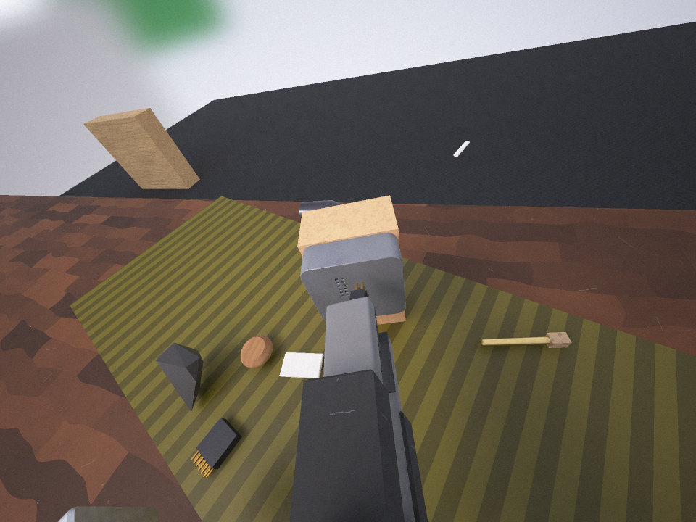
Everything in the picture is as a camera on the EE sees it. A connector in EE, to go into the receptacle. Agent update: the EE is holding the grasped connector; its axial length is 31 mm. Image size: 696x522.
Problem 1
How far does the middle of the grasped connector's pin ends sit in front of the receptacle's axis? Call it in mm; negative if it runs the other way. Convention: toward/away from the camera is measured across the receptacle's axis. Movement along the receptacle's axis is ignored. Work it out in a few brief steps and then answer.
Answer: Tip at (364, 293), receptacle at (342, 287)
Gap along the axis ≈ 10.3 mm
Pushed straight in, it lands at (362, 279)
Its miss has a component of 6.7 px toward the viewer
Scale that way ≈ 0.98 px/mm
Offset = 6.7 / 0.98 = 6.8 mm
So: 6.8

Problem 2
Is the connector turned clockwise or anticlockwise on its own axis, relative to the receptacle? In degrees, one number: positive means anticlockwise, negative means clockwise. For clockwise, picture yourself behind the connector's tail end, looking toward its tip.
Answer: 8

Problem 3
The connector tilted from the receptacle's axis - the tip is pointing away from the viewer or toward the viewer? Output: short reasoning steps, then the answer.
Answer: Tip at (364, 293)
10 mm back along its center line: (363, 306)
If it were straight, that would be at (365, 308)
The difference has a component of 1.4 px toward the viewer
At about 0.97 px/mm, that's 1.4 / 0.97 = 1.4 mm
Its tail end leans asin(1.4 / 10) = 8° that way, so its tip points away from the viewer
So: Away

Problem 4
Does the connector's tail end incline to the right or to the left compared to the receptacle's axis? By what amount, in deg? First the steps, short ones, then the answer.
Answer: Tip at (364, 293)
10 mm back along its center line: (363, 306)
If it were straight, that would be at (365, 308)
The difference has a component of 2.1 px to the left
At about 1.8 px/mm, that's 2.1 / 1.8 = 1.2 mm
Its tail end leans asin(1.2 / 10) = 7° that way, so its tip points to the right
So: Left, 7°

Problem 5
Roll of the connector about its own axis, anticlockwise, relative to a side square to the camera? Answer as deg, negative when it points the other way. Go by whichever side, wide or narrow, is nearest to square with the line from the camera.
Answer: 19
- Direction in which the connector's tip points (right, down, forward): [0.10, -0.63, 0.77]
